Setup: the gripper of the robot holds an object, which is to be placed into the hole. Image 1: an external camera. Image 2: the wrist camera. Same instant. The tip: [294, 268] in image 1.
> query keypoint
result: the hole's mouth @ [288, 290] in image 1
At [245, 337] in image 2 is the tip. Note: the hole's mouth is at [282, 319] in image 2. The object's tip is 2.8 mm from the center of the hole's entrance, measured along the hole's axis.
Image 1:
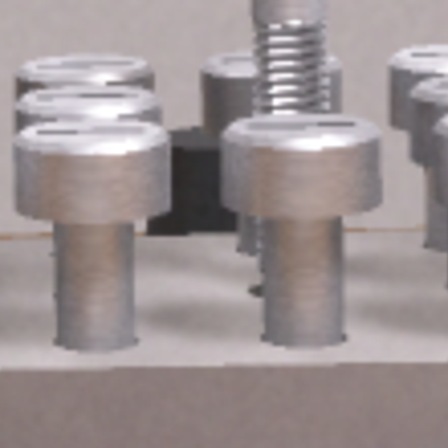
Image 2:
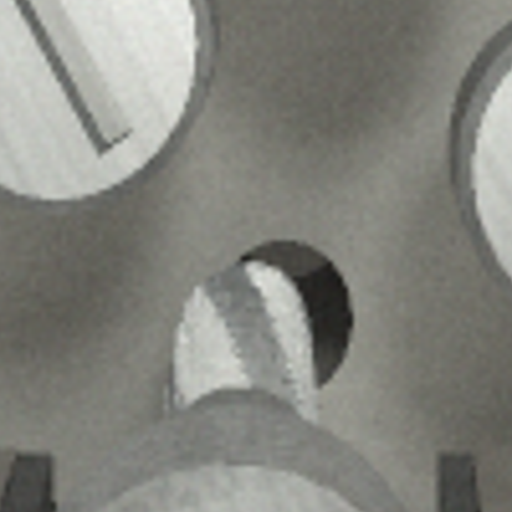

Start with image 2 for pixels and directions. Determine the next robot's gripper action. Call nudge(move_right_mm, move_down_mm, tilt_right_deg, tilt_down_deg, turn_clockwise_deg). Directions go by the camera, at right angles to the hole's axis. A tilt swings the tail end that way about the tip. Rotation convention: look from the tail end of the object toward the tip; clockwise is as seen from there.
nudge(3.3, -0.7, -2, 1, 0)
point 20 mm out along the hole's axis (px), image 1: [286, 164]
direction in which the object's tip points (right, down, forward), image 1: [0.06, 0.98, 0.19]
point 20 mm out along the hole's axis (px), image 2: [276, 385]
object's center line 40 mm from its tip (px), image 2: [236, 487]
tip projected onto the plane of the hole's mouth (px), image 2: [246, 328]
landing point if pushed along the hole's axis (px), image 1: [294, 286]
